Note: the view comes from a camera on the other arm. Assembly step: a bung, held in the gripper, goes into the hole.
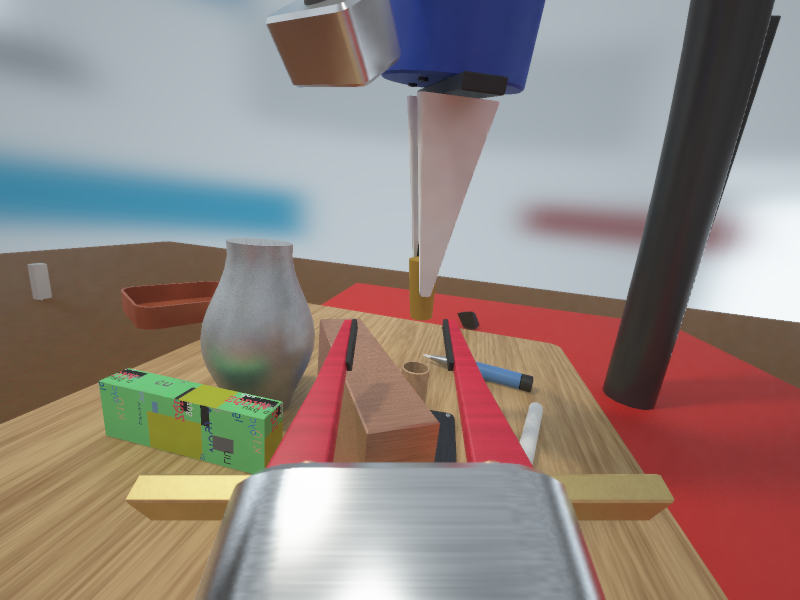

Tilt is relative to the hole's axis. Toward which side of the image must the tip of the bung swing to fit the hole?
Left
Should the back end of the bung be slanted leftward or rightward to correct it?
It should be slanted rightward.
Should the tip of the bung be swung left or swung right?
It should be swung left.
